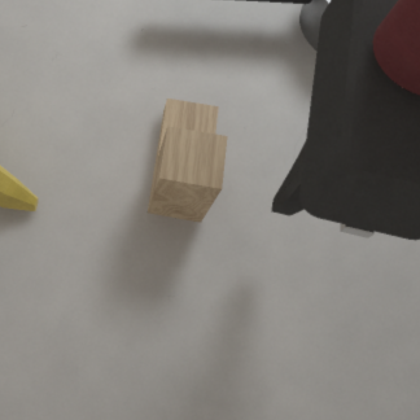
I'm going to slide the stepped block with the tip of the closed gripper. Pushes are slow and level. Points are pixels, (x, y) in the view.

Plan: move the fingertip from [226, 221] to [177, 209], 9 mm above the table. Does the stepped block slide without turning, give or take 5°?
No.

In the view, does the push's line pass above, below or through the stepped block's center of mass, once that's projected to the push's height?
Below it

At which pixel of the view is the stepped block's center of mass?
[185, 164]

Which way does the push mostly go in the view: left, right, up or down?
left
